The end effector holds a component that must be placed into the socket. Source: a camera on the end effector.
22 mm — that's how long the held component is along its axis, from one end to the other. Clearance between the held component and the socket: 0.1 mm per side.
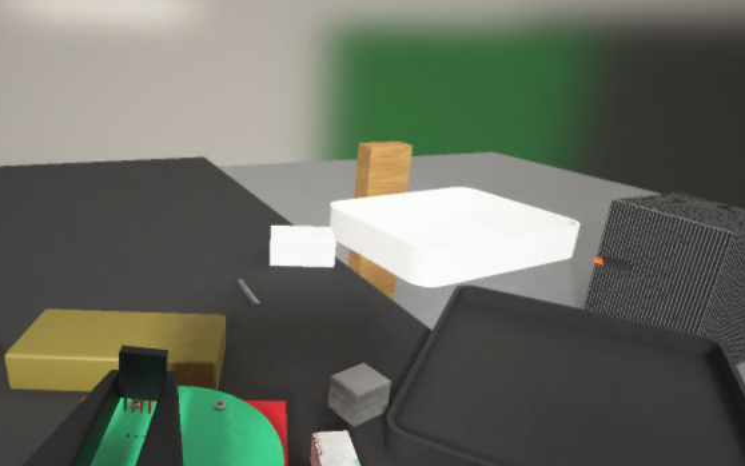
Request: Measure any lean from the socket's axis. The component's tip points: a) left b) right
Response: a
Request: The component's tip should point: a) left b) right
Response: b
